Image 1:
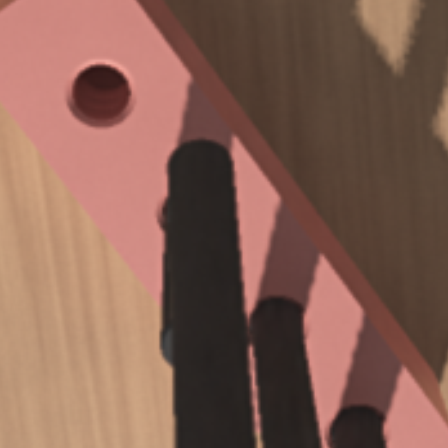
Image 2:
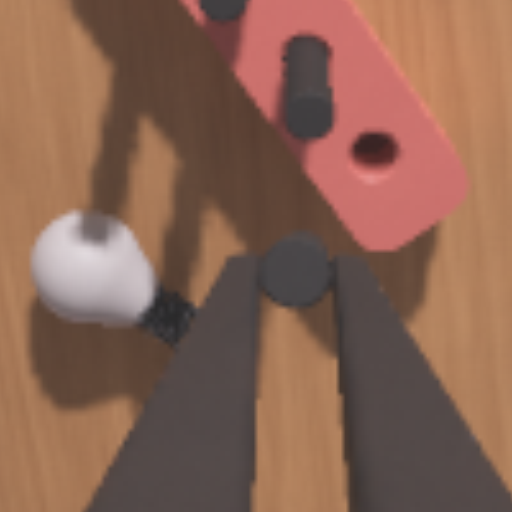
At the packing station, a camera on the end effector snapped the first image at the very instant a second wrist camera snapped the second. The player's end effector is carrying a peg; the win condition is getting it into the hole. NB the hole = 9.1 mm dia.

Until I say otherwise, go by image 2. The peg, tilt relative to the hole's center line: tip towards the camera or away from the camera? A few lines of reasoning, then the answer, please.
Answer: Tip at [302, 255]
50 mm back along its center line: [297, 268]
If it were straight, that would be at [306, 387]
The difference has a component of 111.7 px towards the camera
At about 7.15 px/mm, that's 111.7 / 7.15 = 15.6 mm
Its rear end leans asin(15.6 / 50) = 18° that way, so its tip points away from the camera
=> away

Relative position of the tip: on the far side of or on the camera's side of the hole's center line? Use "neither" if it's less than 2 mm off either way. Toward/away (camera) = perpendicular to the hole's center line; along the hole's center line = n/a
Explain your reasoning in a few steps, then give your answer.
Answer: Image 2: tip at [302, 255], hole at [373, 155]
Image 1: tip at [200, 164], hole at [101, 94]
Let g be the gap along the axis, d the offset away from image 2's camera, and s the offset to the right in image 2
s ≈ -15.3 mm
In image 2 it looks 13.3 mm out along the axis: 0.28 g + 0.96 d + 0.11 s = 13.3
In image 1 it looks 6.4 mm out along the axis: 0.3 g - 0.9 d + 0.3 s = 6.4
Solving: g = 44.5 mm, d = 2.6 mm
=> far side
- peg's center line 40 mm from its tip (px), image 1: [213, 399]
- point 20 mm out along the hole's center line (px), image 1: [93, 135]
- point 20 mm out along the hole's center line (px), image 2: [381, 184]
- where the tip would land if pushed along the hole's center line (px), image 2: [300, 178]
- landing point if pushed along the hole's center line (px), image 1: [197, 63]

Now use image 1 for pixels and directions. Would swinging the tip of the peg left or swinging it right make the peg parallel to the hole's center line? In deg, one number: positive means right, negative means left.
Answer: +3

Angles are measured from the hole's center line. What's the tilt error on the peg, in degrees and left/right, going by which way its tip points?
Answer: 3° left

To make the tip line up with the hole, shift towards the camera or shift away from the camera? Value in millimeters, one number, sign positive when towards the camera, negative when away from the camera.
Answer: -5.9
